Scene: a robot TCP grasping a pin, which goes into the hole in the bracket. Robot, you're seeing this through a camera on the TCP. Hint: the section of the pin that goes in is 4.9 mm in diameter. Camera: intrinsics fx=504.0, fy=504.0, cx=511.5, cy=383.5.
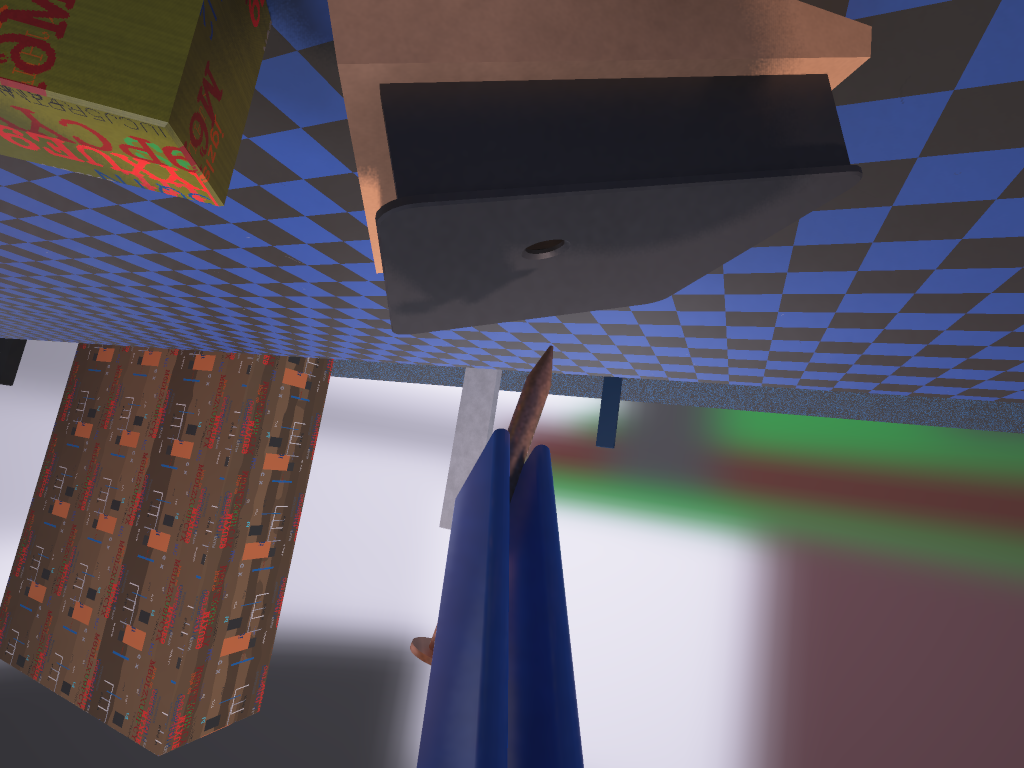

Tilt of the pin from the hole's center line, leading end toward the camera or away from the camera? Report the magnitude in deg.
13° away
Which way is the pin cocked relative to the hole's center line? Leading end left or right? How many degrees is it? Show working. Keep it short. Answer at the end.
Leading end at (551, 346)
20 mm back along its center line: (516, 444)
If it were straight, that would be at (571, 450)
The difference has a component of 51.4 px left
At about 5.4 px/mm, that's 51.4 / 5.4 = 9.5 mm
Its back end leans asin(9.5 / 20) = 28° that way, so its leading end points right
Answer: 28° right
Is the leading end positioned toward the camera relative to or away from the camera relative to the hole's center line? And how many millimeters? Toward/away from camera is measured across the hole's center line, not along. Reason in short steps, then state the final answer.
Leading end at (551, 346), hole at (545, 250)
Gap along the axis ≈ 17.9 mm
Pushed straight in, it lands at (534, 257)
Its miss has a component of 4.5 px away from the camera
Scale that way ≈ 1.76 px/mm
Offset = 4.5 / 1.76 = 2.6 mm
Answer: 2.6 mm away
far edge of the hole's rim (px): (546, 256)
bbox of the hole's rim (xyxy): [526, 241, 565, 257]
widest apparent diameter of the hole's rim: 40 px
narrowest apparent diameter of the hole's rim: 14 px
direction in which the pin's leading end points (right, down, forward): [0.34, -0.91, 0.22]
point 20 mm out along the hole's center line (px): (565, 353)
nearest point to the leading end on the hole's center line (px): (563, 341)
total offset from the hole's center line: 3.4 mm
